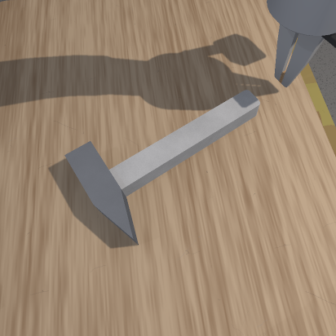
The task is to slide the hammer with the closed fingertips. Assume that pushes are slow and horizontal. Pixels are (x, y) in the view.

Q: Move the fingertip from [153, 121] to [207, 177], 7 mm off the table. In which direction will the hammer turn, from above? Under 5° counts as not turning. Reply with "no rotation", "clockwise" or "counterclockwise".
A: clockwise
